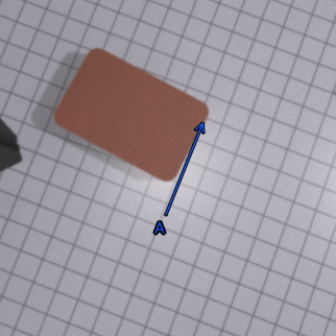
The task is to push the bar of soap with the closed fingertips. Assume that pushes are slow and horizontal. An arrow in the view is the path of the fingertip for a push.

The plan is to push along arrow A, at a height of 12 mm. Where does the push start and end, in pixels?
From (165, 214) to (202, 123)

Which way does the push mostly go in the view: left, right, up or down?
up

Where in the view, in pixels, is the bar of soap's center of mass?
(133, 116)

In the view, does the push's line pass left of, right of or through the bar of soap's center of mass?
Right of it

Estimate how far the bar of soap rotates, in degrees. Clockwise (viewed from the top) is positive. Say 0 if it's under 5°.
-42
